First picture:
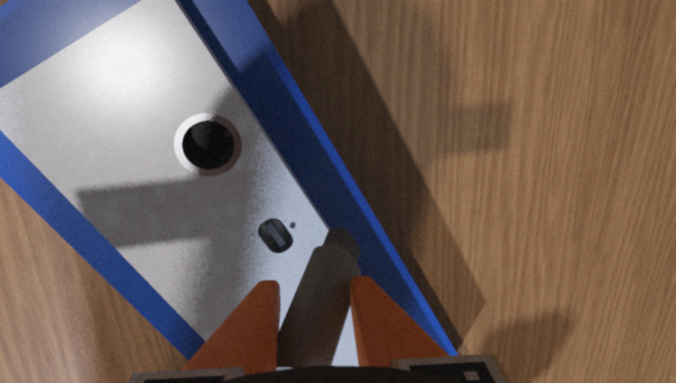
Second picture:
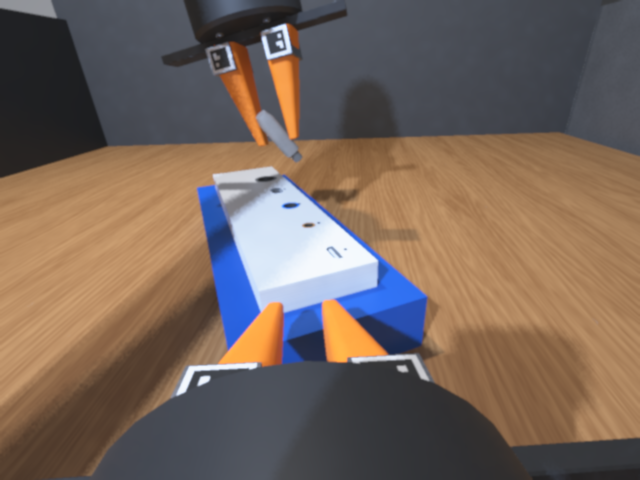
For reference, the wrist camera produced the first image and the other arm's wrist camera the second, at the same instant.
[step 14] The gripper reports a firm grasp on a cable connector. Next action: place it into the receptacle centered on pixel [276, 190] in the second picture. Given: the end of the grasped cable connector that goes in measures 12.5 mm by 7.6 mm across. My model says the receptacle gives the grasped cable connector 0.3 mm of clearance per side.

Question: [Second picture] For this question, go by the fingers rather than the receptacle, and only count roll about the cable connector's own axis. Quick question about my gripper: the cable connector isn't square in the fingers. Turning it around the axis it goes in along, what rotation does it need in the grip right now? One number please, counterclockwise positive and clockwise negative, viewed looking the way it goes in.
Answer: -31°
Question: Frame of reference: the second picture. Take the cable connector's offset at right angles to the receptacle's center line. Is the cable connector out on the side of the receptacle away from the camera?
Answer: Yes
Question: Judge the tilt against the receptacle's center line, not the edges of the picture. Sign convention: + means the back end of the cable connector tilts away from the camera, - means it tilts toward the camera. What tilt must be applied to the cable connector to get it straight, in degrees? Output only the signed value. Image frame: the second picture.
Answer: +15
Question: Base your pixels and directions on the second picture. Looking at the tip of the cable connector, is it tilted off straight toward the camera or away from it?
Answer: Away
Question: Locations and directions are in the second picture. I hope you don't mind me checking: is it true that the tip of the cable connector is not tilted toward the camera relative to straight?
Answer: Yes
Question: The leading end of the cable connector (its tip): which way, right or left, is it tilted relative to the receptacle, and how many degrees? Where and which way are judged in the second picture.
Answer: Right, 34°
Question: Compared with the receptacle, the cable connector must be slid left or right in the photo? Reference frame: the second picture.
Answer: Left
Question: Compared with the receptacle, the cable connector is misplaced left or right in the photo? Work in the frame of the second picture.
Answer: Right
